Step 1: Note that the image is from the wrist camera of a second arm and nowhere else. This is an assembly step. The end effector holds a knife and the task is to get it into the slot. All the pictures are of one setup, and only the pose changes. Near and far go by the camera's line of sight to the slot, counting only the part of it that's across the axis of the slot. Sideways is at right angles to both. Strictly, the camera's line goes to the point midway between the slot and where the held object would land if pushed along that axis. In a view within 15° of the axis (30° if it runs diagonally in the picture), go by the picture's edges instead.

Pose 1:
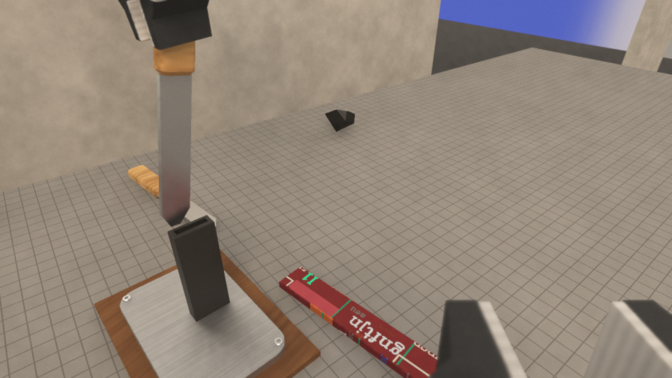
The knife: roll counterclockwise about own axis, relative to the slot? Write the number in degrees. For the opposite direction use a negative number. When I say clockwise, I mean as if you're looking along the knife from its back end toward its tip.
11
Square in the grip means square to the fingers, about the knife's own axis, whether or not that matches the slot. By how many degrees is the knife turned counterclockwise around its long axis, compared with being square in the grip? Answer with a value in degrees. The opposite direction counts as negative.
11
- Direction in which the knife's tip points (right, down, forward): [-0.16, 0.90, 0.40]

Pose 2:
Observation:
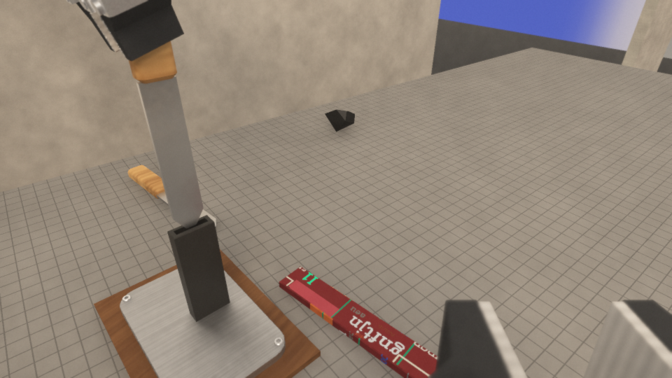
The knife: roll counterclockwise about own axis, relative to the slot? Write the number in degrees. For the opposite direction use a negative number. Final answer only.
0
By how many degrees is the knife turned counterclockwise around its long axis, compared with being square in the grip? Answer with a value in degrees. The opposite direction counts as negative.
0
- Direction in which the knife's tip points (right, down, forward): [0.00, 0.85, 0.53]

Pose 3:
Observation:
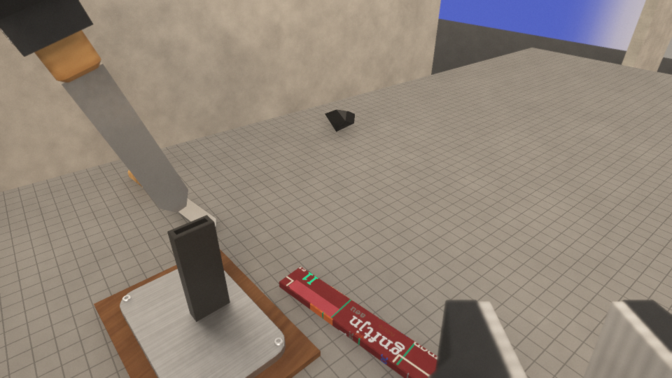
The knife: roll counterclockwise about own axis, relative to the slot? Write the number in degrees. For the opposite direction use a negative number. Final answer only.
-2
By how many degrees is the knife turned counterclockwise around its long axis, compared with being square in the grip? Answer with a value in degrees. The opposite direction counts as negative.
-2
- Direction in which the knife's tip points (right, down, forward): [0.21, 0.68, 0.70]

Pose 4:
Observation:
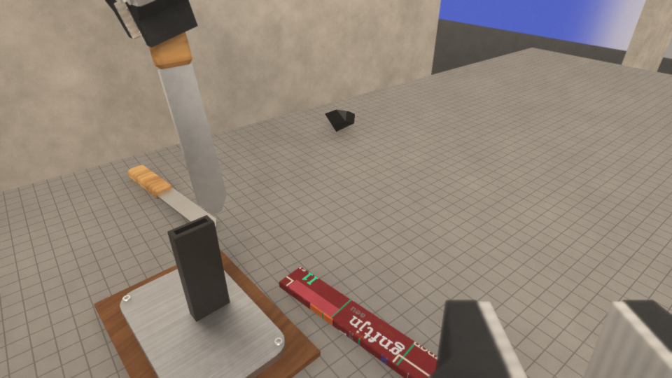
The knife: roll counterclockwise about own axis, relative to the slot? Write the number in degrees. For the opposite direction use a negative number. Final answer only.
0
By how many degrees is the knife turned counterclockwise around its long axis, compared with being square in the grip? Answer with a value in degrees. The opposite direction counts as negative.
0
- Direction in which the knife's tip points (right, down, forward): [0.14, 0.91, 0.39]

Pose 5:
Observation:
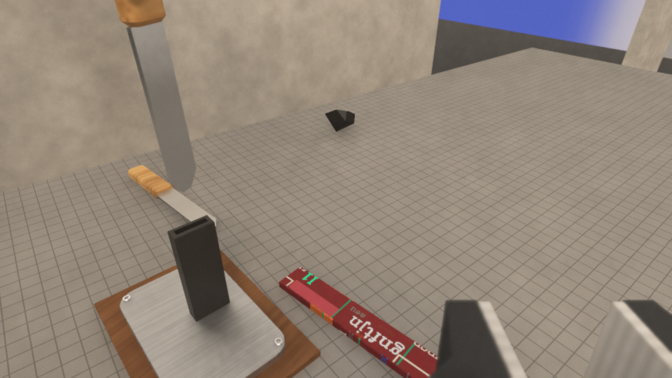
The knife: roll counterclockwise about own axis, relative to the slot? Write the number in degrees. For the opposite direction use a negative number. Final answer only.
23
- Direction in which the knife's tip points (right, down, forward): [0.00, 0.83, 0.55]

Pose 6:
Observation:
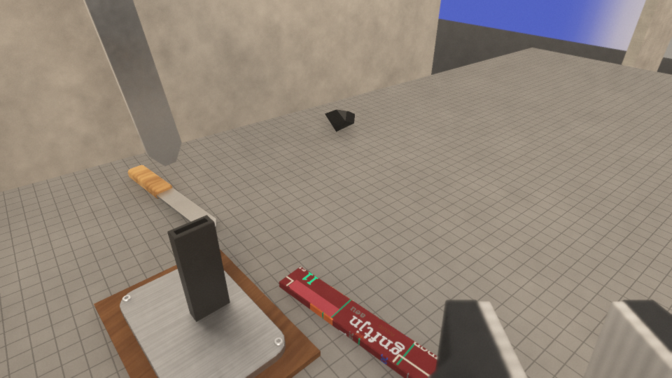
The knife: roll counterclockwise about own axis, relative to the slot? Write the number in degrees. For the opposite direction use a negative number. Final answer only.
0
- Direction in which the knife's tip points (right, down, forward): [0.07, 0.80, 0.59]

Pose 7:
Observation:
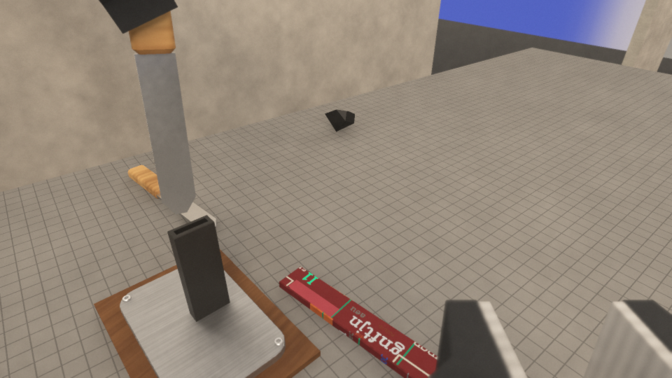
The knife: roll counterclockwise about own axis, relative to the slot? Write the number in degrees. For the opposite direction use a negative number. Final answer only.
-15
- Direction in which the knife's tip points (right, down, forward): [-0.03, 0.90, 0.44]

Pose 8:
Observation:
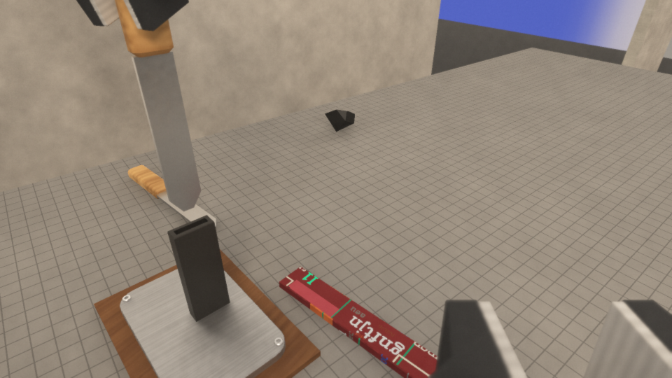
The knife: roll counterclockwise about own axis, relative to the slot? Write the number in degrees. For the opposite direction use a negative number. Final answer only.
0
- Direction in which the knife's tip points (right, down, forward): [0.00, 0.85, 0.53]
